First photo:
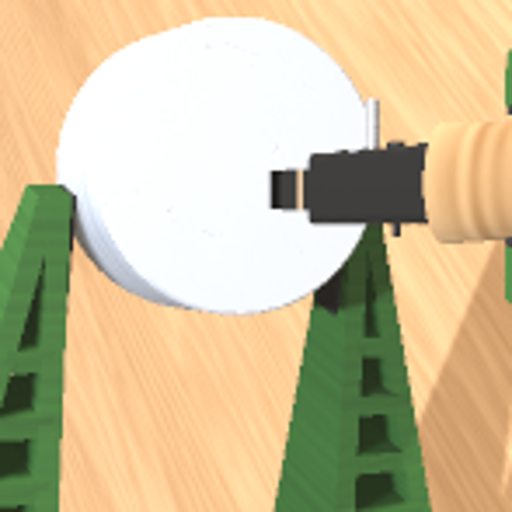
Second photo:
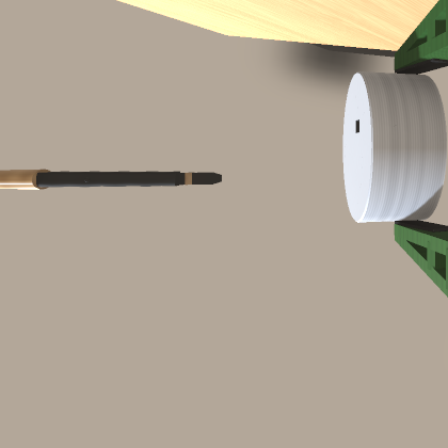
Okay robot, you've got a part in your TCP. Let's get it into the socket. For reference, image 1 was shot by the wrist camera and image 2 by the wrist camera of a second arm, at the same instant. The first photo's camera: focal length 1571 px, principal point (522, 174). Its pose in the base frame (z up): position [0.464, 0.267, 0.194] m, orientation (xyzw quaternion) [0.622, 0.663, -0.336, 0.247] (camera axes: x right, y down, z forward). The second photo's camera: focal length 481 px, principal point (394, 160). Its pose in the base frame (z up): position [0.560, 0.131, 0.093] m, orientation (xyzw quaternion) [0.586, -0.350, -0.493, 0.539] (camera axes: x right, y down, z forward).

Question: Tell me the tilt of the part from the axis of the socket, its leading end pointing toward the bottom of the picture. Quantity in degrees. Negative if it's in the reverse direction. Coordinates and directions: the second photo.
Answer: 0

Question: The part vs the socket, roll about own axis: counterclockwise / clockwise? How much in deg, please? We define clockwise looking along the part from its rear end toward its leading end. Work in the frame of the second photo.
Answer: 0 degrees
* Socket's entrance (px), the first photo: (281, 190)
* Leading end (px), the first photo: (286, 190)
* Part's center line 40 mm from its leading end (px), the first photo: (492, 180)
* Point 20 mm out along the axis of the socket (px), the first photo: (353, 187)
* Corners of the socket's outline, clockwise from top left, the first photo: (269, 171), (292, 171), (292, 209), (269, 209)
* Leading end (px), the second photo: (221, 178)
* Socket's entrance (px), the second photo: (357, 126)
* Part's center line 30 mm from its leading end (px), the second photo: (57, 179)
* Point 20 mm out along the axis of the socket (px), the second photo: (266, 124)
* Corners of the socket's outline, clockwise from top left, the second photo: (355, 120), (359, 119), (359, 132), (355, 133)
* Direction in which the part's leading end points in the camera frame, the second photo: [0.96, 0.01, 0.27]
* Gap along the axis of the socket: 29.2 mm
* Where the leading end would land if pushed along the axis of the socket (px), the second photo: (357, 177)
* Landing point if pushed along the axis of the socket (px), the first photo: (187, 194)
